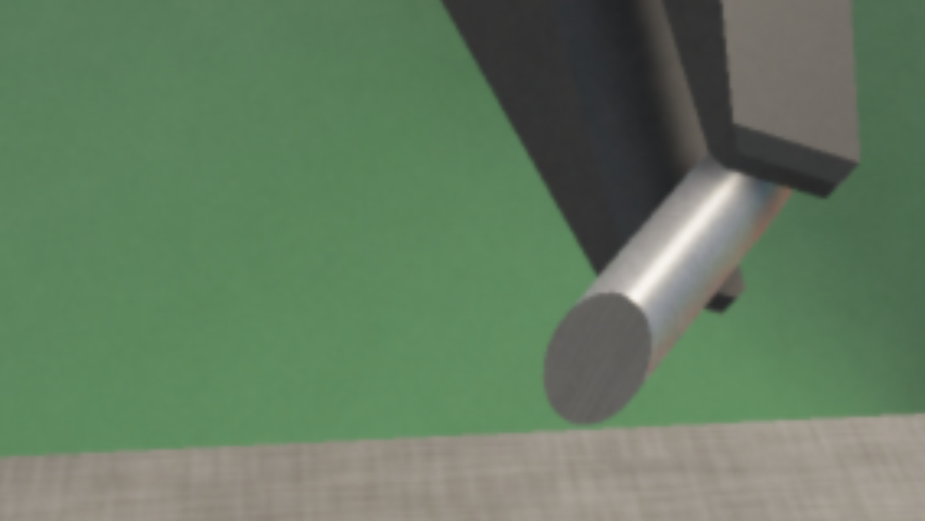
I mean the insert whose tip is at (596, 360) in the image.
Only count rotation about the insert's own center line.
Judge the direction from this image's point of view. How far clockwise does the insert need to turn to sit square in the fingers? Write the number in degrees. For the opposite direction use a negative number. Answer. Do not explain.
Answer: 9
